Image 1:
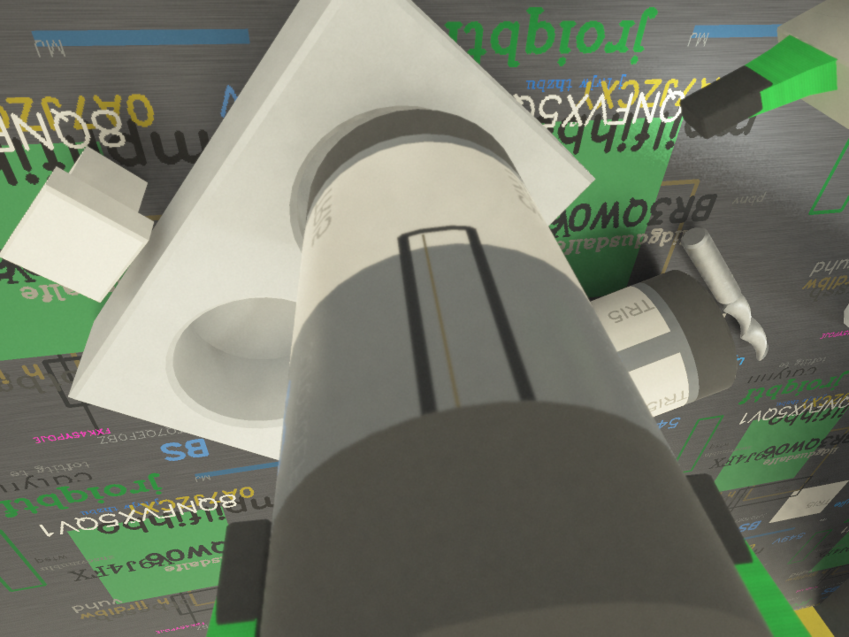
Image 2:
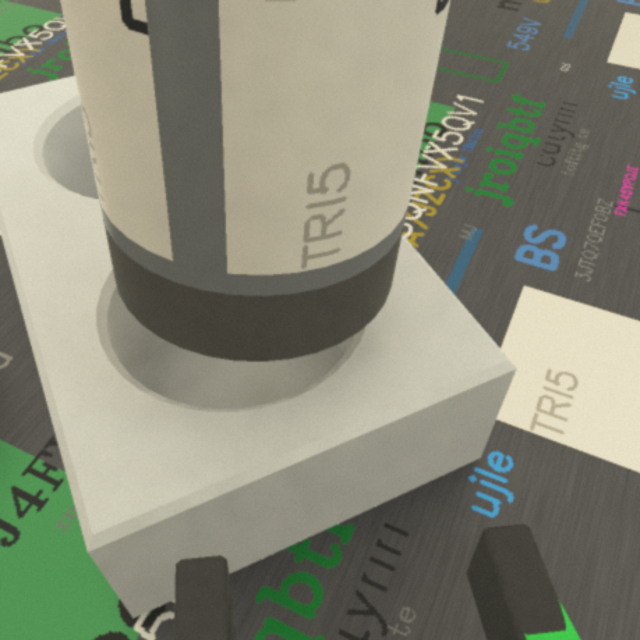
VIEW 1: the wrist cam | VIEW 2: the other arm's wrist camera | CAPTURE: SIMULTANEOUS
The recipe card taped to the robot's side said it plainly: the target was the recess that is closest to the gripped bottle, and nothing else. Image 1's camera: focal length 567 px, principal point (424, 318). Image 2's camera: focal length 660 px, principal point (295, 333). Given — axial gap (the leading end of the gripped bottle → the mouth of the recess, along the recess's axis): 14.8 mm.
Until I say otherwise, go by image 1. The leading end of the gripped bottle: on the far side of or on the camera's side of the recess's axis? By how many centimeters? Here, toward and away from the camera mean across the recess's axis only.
Camera's side, 0.67 cm
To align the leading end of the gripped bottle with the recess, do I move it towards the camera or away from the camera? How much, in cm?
Away, 0.67 cm
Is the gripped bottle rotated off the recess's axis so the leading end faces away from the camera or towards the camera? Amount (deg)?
Away, 3°
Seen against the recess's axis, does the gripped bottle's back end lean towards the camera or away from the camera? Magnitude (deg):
Towards, 3°
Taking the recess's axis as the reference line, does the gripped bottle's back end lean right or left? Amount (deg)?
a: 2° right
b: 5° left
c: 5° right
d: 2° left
b
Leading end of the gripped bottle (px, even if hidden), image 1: (415, 213)
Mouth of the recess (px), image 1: (398, 212)
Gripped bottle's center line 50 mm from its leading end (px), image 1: (439, 333)
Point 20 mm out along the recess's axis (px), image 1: (411, 249)
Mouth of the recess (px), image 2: (233, 297)
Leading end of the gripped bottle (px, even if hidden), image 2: (255, 267)
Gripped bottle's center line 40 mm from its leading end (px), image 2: (256, 80)
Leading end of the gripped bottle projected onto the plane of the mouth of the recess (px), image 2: (259, 313)
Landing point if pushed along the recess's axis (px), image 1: (405, 187)
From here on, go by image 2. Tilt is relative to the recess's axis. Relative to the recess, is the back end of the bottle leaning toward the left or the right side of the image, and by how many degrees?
Toward the right side, 4 degrees
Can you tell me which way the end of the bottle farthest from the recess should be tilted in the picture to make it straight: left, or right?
Left
